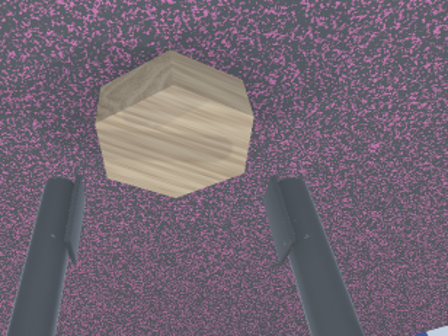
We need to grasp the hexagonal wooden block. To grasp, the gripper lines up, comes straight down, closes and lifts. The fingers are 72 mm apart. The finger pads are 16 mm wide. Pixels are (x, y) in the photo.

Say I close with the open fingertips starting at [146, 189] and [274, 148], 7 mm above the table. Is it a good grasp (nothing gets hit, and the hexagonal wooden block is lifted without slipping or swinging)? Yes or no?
No
